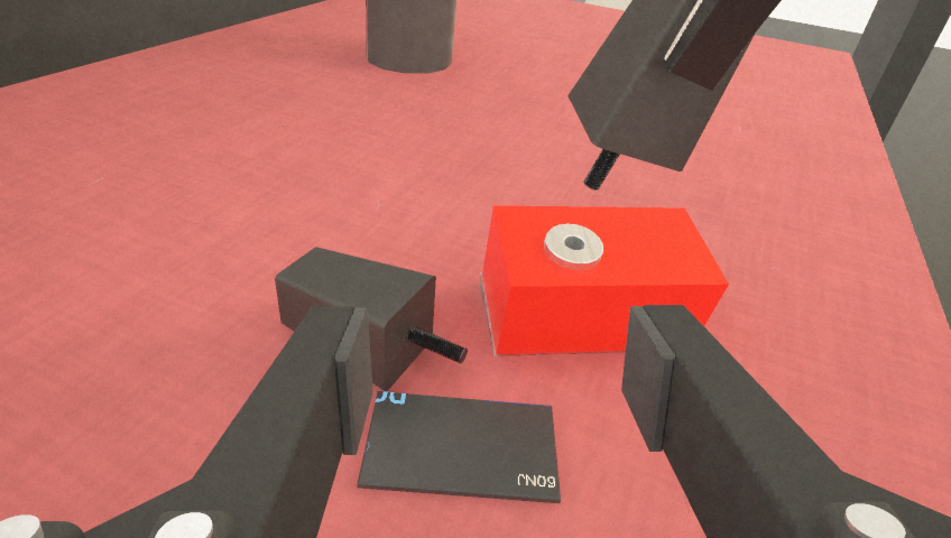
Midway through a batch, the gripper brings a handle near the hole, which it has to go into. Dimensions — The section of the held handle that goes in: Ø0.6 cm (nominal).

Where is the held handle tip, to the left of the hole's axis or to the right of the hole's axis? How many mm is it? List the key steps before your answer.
Tip at (591, 185), hole at (574, 242)
Gap along the axis ≈ 24.8 mm
Pushed straight in, it lands at (574, 239)
Its miss has a component of 0.7 px left
Scale that way ≈ 2.76 px/mm
Offset = 0.7 / 2.76 = 0.3 mm
=> left, 0.3 mm

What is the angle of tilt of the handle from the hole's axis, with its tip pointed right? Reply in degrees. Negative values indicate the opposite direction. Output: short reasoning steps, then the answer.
Tip at (591, 185)
30 mm back along its center line: (637, 107)
If it were straight, that would be at (615, 105)
The difference has a component of 22.8 px right
At about 3.33 px/mm, that's 22.8 / 3.33 = 6.8 mm
Its rear end leans asin(6.8 / 30) = 13° that way, so its tip points left
=> -13

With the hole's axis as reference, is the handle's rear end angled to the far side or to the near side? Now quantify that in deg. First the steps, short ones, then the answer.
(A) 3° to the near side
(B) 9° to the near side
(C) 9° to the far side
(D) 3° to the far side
If it were straight, the handle would be seen about 56° from end-on
It's seen about 65° from end-on
Its rear end leans 65 - 56 = 9° to the far side, so its tip points to the near side
=> C

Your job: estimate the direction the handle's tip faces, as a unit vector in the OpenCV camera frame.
[-0.36, 0.71, 0.60]
